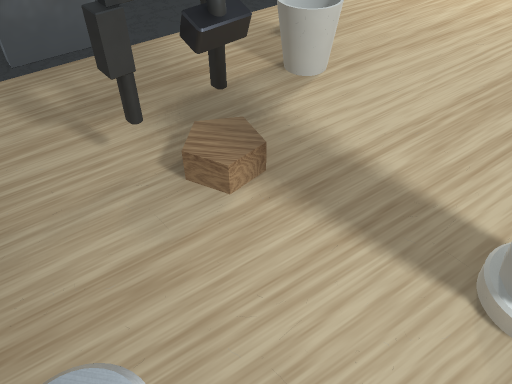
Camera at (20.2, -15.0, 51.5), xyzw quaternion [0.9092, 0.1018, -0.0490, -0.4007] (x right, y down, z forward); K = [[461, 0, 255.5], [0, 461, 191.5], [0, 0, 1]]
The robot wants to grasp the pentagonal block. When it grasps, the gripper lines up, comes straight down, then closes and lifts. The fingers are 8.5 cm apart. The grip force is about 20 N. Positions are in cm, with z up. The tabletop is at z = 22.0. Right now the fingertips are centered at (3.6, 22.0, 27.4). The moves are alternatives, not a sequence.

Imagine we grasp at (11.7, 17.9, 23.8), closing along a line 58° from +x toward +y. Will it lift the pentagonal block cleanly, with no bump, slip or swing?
Yes

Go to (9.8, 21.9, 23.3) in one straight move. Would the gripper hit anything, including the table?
Yes

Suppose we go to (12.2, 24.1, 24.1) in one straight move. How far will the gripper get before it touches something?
About 5.4 cm
